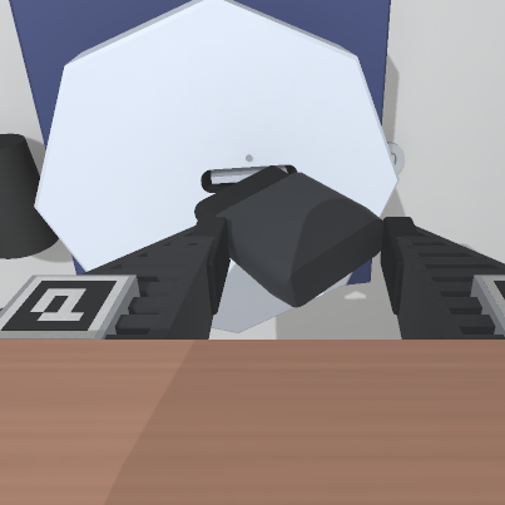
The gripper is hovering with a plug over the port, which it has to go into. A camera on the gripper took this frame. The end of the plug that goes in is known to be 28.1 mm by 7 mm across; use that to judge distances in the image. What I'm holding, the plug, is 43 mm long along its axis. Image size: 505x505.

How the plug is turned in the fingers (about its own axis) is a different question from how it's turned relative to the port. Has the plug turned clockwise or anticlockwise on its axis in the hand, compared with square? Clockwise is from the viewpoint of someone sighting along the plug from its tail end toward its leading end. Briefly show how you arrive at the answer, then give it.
Across its leading end, its midline runs from [194, 215] to [278, 172]
Square in the fingers, that would run from [193, 207] to [279, 179]
So it's rolled about 10° anticlockwise
Final answer: anticlockwise

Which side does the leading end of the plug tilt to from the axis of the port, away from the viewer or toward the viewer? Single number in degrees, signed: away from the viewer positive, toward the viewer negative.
-5

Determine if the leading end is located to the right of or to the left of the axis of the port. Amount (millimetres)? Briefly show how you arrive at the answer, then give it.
Leading end at [238, 192], port at [250, 178]
Gap along the axis ≈ 8.3 mm
Pushed straight in, it lands at [236, 181]
Its miss has a component of 13.6 px to the left
Scale that way ≈ 3.41 px/mm
Offset = 13.6 / 3.41 = 4.0 mm
Final answer: left, 4.0 mm

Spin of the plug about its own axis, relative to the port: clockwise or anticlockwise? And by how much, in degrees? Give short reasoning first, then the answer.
Across its leading end, its midline runs from [194, 215] to [278, 172]
Matched to the port, that would run from [193, 206] to [279, 180]
So it's rolled about 11° anticlockwise
Final answer: anticlockwise, 11°

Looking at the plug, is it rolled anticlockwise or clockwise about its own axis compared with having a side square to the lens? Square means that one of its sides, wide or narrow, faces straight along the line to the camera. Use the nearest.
clockwise

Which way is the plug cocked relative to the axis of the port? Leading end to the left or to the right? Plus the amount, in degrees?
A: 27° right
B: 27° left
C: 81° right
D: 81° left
B

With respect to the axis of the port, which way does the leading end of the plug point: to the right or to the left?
left
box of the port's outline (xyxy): [200, 164, 297, 193]
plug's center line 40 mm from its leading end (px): [331, 256]
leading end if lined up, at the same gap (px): [252, 190]
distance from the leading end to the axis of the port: 4.0 mm
